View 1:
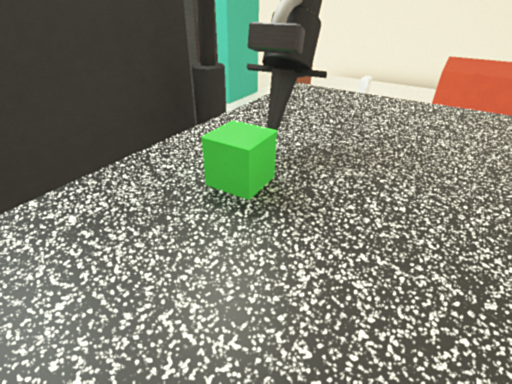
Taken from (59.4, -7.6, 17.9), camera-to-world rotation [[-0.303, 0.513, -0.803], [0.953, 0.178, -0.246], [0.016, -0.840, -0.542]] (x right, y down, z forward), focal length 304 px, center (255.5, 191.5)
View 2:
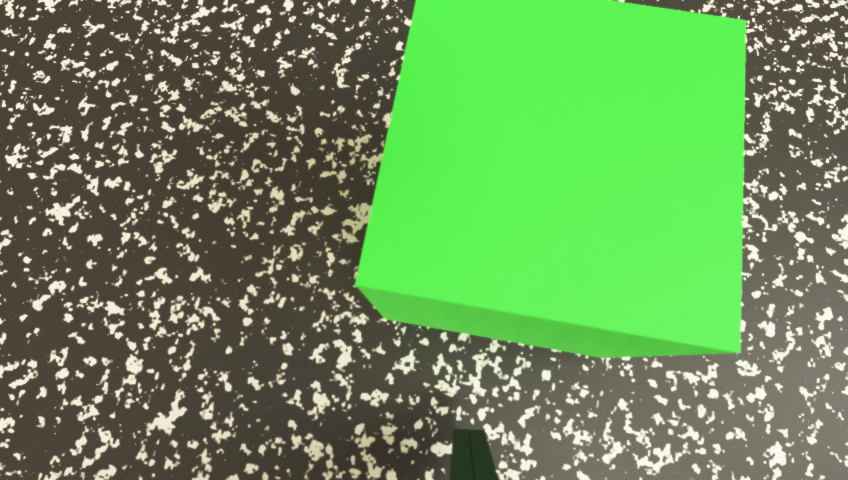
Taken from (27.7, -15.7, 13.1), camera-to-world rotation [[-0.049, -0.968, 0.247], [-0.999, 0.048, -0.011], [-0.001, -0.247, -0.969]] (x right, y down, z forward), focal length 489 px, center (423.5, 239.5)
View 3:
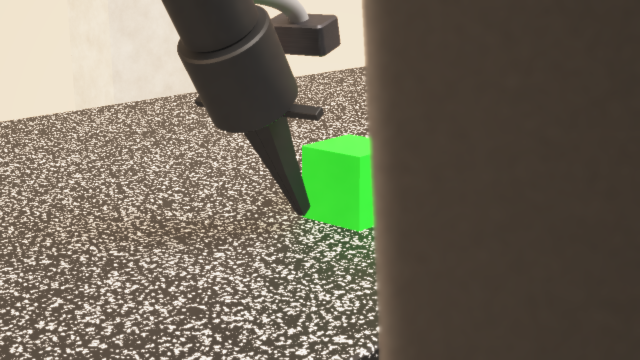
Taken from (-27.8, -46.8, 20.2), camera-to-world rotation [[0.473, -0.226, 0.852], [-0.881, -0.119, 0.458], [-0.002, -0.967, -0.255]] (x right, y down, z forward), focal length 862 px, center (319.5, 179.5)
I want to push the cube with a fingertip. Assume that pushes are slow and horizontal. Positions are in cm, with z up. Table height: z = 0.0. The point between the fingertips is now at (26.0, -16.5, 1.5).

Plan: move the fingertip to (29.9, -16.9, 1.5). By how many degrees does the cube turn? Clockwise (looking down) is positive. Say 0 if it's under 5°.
9
